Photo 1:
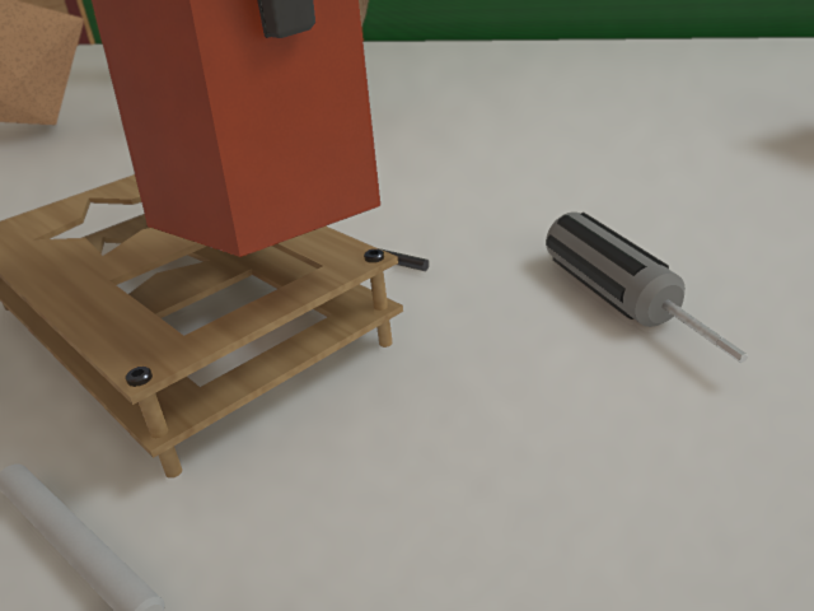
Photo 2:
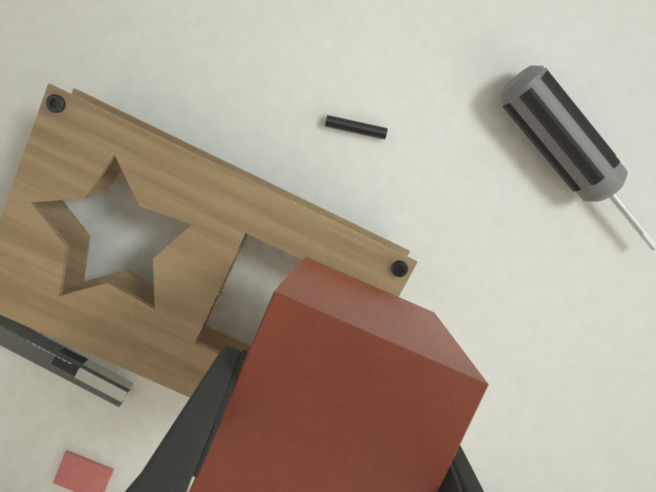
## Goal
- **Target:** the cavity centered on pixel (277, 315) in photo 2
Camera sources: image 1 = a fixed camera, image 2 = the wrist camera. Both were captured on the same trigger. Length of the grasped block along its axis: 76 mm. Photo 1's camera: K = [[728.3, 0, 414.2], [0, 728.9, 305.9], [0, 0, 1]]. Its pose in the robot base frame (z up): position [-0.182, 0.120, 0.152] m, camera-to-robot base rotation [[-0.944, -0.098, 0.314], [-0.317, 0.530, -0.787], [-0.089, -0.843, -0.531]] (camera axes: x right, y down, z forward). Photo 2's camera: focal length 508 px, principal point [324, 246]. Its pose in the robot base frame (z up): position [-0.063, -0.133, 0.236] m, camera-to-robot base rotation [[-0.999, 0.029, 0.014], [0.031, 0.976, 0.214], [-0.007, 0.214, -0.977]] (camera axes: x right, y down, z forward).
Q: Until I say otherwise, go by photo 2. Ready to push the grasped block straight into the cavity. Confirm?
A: No. Swing the grasped block's back end 4 degrees right and 7 degrees away from the camera, pivoting on its leading end. Roll it 3 degrees clockwise, as seen from its back end. Shift the grasped block 26.6 mm left. Then guide it straight in.
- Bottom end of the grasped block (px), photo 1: [264, 217]
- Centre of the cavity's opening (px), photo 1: [215, 273]
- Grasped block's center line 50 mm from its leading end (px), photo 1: [233, 45]
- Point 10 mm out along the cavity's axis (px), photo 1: [208, 247]
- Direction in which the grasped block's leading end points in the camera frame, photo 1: [0.09, 0.91, 0.41]
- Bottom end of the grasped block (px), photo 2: [342, 346]
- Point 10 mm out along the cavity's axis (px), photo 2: [274, 324]
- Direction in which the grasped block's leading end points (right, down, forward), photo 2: [0.06, -0.08, 1.00]
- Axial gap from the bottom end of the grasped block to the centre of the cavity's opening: 24.6 mm
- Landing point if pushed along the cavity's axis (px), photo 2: [340, 322]
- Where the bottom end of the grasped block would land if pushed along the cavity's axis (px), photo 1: [279, 285]
